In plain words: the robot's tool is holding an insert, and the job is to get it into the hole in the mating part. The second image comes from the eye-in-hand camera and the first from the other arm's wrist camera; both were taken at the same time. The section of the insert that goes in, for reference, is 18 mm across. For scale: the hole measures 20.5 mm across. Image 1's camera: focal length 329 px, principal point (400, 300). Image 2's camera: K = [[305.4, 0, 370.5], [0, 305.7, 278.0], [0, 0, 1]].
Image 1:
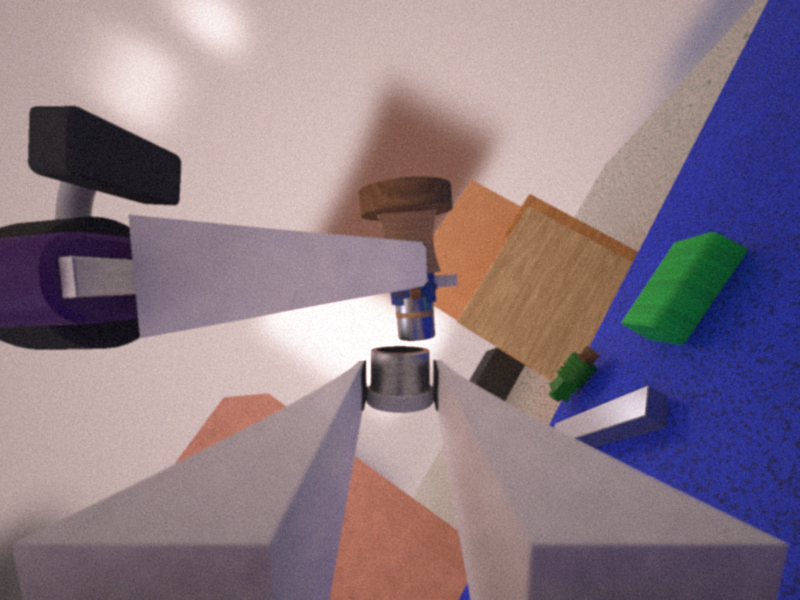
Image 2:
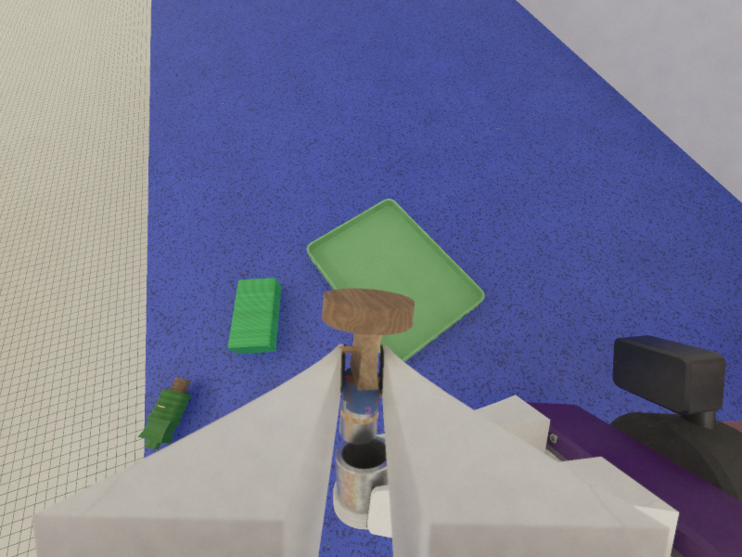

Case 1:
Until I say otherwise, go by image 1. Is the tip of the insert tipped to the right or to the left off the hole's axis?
right

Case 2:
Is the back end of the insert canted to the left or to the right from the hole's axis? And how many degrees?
5° left

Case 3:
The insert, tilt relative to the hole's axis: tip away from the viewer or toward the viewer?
away

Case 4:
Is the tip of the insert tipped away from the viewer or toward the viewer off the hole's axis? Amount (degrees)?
5° away

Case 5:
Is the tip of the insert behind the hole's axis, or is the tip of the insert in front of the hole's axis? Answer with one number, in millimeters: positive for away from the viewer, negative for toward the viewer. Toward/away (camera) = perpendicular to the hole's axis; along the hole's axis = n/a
2.6

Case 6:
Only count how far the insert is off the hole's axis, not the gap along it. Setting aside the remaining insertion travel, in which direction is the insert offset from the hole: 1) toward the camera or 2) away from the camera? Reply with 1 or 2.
2

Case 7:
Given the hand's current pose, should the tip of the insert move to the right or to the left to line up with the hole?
left

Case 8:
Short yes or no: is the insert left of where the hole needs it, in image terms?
No
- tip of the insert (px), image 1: (416, 337)
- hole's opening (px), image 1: (400, 349)
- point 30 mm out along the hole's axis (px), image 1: (400, 283)
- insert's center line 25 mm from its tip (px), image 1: (412, 283)
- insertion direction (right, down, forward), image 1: [0.00, 1.00, 0.01]
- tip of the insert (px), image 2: (357, 432)
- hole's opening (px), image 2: (365, 452)
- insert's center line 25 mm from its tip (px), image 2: (361, 384)
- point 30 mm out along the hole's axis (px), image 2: (363, 389)
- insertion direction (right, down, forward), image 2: [0.02, 1.00, 0.09]
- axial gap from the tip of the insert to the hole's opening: 5.1 mm
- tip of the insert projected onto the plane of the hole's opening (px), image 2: (358, 442)
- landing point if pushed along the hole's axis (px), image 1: (416, 348)

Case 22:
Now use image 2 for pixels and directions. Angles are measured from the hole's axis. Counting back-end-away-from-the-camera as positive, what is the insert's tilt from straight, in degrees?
-4 degrees
